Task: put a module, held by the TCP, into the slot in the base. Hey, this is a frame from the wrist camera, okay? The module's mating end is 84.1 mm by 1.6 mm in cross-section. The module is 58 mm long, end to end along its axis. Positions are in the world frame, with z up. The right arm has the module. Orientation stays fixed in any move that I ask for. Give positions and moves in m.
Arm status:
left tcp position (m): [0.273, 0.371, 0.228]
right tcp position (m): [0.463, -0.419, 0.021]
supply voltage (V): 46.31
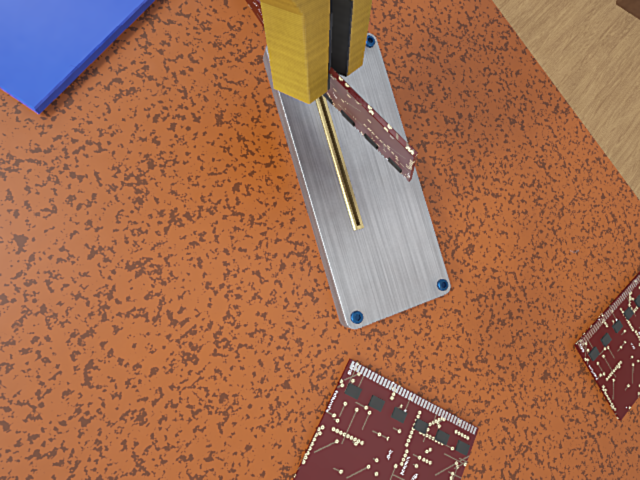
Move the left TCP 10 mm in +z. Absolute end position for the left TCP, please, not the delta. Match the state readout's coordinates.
[0.273, 0.371, 0.238]
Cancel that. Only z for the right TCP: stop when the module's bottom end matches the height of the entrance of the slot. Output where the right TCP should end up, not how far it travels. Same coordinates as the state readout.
[0.463, -0.419, 0.007]
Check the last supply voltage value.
46.31 V
